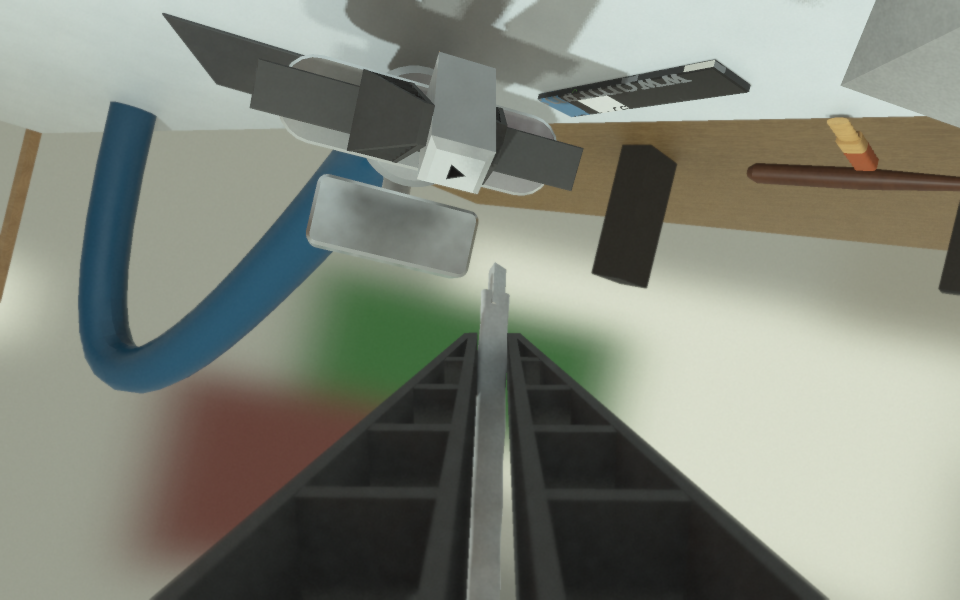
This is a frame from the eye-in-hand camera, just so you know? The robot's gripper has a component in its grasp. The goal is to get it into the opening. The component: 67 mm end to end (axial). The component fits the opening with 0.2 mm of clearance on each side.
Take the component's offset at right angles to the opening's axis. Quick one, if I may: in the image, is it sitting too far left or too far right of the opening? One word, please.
right
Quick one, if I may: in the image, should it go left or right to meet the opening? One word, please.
left
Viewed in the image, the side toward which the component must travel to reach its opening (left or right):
Left
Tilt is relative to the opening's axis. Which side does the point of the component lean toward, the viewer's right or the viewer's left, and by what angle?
The viewer's right, 2°
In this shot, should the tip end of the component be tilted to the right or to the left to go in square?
It should be tilted to the left.
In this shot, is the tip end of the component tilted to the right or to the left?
It's tilted to the right.
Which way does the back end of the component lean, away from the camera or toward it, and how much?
Away from the camera, 8 degrees.
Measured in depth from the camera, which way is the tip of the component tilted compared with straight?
Toward the camera
